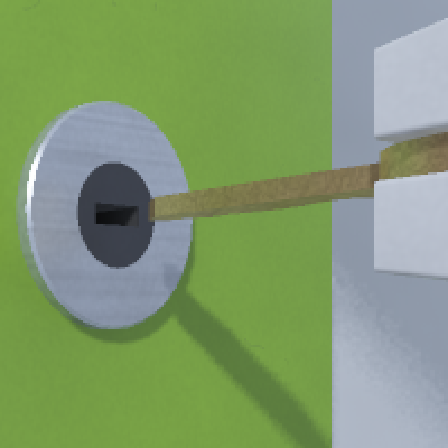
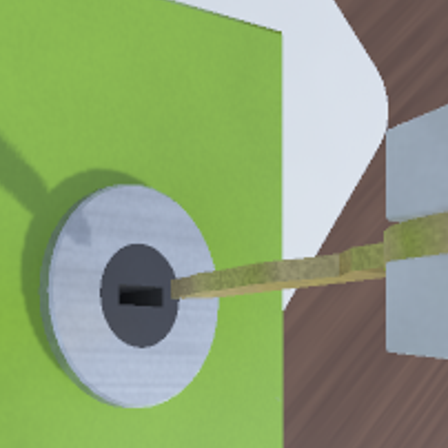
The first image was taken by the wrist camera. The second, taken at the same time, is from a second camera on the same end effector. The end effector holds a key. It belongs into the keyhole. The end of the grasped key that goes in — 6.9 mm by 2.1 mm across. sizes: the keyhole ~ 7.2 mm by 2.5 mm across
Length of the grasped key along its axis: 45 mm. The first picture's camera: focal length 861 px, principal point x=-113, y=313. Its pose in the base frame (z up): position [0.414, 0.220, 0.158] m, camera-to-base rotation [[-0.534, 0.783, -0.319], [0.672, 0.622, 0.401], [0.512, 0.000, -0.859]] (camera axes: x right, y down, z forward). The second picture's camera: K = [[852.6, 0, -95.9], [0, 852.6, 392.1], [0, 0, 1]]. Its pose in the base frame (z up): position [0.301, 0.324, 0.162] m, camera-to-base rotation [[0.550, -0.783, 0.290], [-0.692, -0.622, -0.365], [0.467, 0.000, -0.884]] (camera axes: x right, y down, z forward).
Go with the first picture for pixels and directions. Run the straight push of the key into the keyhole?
Yes. It's lined up and straight, so push it straight in.

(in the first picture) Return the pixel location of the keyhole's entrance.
x=116, y=215

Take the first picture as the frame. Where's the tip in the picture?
x=155, y=211

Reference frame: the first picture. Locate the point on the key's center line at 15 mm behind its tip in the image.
x=272, y=195

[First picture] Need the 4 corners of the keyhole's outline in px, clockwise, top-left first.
x=94, y=202, x=138, y=206, x=138, y=227, x=94, y=223

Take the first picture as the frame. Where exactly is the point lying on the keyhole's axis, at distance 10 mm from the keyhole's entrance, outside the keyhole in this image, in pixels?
x=183, y=206

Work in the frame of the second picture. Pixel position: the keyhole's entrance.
x=140, y=295

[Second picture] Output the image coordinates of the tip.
x=176, y=289

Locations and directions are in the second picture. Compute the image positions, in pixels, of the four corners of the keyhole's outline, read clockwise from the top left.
x=118, y=283, x=162, y=287, x=162, y=307, x=118, y=304

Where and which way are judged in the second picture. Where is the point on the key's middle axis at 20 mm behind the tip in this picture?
x=332, y=267

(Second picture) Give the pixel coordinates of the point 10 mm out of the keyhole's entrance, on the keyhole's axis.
x=203, y=286

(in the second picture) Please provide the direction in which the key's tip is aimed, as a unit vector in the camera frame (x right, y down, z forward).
[-0.46, 0.00, 0.89]

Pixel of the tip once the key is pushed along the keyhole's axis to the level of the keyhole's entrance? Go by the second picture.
x=140, y=294

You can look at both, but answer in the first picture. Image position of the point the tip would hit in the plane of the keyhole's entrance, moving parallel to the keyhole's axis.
x=117, y=216

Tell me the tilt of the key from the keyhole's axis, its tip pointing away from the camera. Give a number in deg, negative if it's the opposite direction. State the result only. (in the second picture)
0
